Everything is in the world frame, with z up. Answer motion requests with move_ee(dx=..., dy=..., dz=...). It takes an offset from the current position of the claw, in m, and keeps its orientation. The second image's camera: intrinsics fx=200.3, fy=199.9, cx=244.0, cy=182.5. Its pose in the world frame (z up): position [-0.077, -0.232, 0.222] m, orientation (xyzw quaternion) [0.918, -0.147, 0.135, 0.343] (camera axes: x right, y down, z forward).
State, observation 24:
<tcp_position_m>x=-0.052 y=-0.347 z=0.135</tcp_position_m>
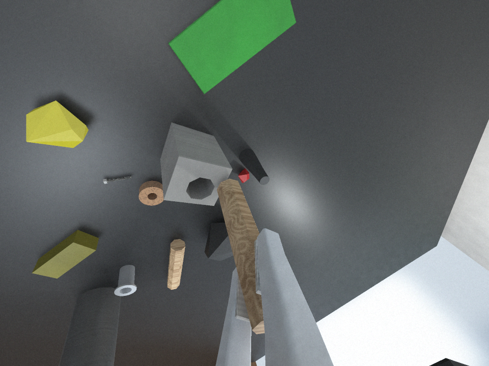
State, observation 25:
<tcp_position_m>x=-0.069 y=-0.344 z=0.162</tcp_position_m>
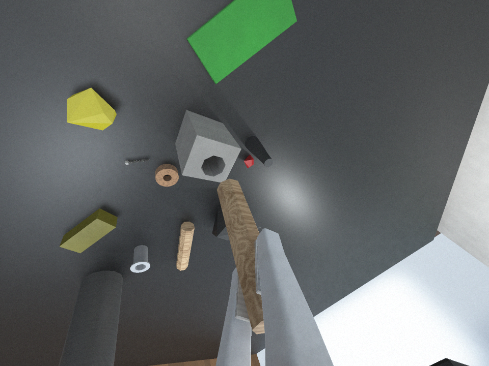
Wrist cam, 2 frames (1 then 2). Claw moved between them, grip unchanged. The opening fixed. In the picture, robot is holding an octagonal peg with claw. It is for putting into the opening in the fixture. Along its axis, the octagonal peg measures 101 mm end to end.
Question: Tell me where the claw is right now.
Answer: x=-0.069 y=-0.344 z=0.162
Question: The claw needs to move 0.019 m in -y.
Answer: move_ee(dx=0.000, dy=-0.019, dz=0.000)
